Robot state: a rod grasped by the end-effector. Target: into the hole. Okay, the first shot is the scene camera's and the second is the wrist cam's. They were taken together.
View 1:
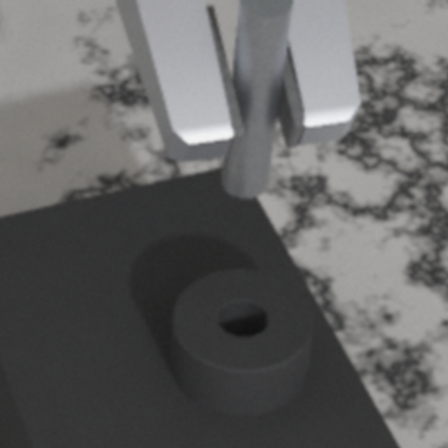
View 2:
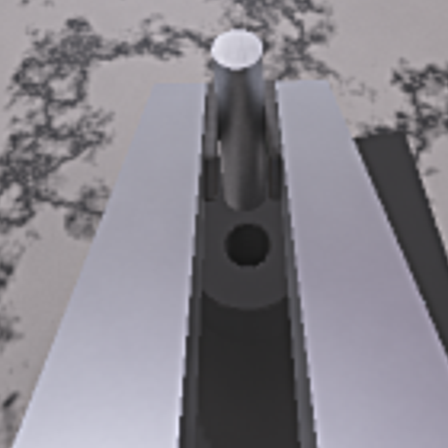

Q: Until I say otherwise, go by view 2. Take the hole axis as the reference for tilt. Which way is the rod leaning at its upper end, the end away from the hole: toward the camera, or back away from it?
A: Back away from it
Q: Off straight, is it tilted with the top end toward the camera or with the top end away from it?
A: Top away
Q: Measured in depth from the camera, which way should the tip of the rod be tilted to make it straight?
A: Away from the camera
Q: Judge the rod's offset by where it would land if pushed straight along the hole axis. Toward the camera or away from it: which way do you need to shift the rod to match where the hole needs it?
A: Away
